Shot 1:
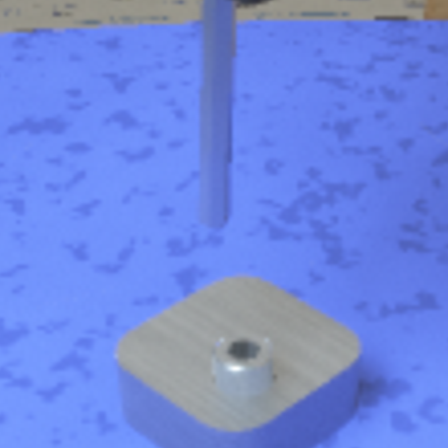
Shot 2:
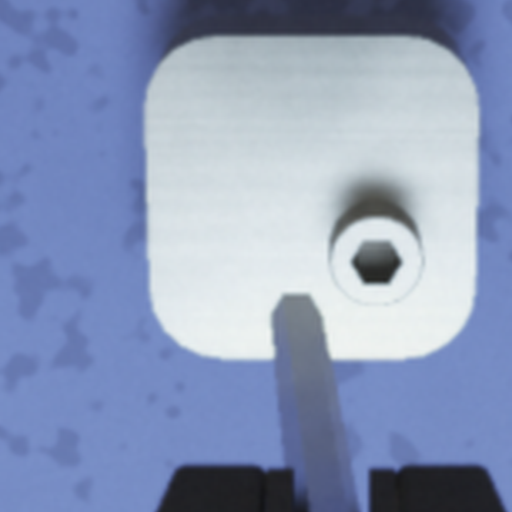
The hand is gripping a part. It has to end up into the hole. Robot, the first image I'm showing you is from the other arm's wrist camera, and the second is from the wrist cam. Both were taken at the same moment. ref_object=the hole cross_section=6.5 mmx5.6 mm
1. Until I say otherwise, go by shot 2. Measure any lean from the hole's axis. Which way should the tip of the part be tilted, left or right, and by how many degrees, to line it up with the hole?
Right, 4 degrees

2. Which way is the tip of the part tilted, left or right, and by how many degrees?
Left, 4 degrees

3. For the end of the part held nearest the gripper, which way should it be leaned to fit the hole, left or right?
left

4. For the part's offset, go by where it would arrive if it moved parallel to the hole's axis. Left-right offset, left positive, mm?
9 mm

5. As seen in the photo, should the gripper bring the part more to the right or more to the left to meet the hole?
It should bring it more to the right.

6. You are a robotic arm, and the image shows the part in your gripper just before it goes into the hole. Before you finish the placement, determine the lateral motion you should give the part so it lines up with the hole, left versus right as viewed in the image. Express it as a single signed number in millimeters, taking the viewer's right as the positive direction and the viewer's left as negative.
+9 mm

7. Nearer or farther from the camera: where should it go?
farther
